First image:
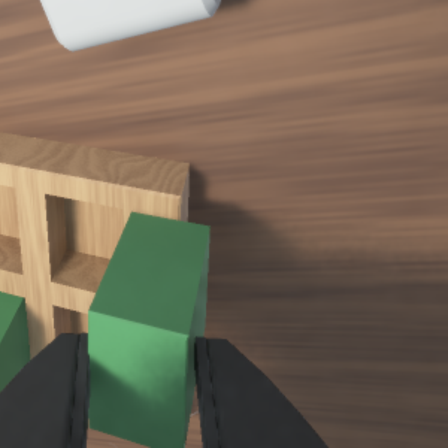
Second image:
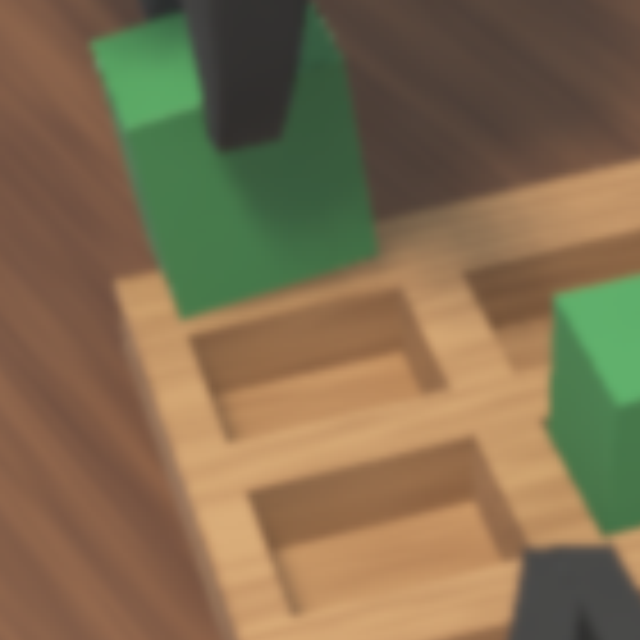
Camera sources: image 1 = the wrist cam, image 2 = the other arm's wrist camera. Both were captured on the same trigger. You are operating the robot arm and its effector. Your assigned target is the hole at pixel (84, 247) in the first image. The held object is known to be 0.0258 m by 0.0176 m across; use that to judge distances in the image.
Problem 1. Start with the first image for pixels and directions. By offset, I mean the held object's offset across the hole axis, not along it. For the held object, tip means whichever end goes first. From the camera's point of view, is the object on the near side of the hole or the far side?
The near side.

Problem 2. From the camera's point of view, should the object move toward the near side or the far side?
Toward the far side.

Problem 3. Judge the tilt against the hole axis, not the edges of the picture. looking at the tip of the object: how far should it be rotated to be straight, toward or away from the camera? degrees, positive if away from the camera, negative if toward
-6°

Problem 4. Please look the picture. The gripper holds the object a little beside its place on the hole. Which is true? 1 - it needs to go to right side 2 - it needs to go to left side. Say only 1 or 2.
2

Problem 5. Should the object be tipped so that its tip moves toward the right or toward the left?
Its tip should move toward the left.
